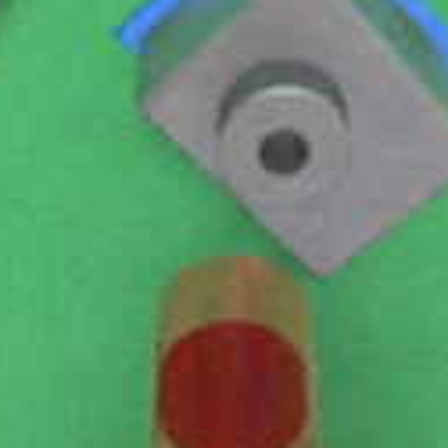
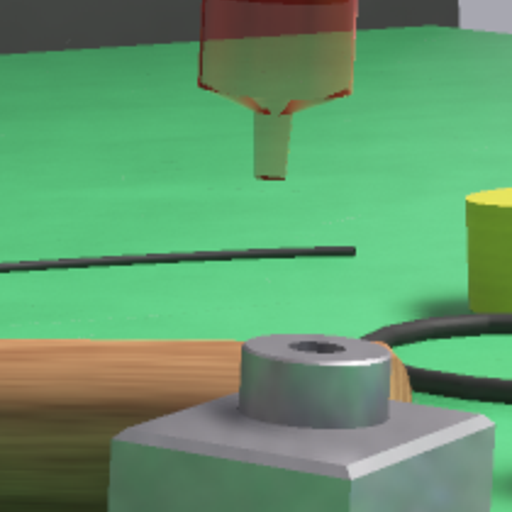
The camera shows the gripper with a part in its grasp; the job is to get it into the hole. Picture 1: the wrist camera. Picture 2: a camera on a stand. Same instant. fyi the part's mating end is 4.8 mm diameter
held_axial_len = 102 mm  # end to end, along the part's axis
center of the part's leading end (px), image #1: (230, 266)
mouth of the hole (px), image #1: (284, 152)
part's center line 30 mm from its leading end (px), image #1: (232, 418)
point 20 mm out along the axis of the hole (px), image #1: (289, 234)
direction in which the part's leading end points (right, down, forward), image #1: [0.02, -0.72, 0.69]
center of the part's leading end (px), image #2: (270, 178)
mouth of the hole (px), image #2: (316, 347)
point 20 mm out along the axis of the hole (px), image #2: (325, 189)
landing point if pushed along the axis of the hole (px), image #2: (261, 336)
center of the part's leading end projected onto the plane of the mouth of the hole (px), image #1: (229, 182)
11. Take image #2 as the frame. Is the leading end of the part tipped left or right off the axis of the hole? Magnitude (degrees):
0°
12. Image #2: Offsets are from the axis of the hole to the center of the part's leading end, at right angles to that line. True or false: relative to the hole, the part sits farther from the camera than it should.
True
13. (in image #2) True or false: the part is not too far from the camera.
False
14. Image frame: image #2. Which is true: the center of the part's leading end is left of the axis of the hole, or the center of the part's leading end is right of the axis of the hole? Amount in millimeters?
left, 6.9 mm
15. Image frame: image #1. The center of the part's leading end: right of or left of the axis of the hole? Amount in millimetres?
left, 7.8 mm
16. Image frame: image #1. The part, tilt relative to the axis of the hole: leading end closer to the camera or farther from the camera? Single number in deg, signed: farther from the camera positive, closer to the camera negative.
0
